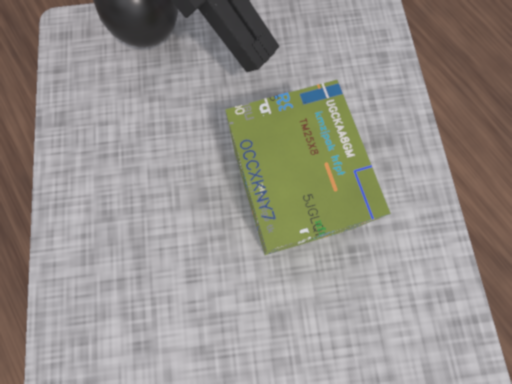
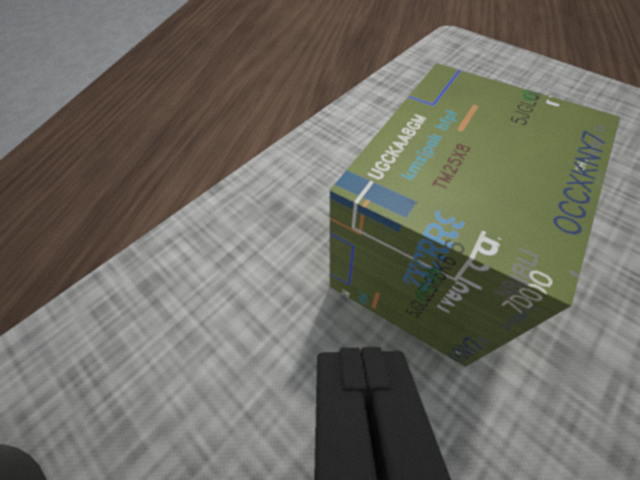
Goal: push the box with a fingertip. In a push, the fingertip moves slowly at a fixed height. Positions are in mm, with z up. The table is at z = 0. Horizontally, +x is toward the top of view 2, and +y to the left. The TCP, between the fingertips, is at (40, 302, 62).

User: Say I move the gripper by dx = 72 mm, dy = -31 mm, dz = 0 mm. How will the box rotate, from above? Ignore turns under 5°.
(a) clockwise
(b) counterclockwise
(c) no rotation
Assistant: a

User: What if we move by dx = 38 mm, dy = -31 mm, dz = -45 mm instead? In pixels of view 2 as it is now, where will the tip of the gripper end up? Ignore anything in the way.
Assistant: (410, 311)

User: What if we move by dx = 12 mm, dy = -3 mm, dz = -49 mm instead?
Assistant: (357, 370)
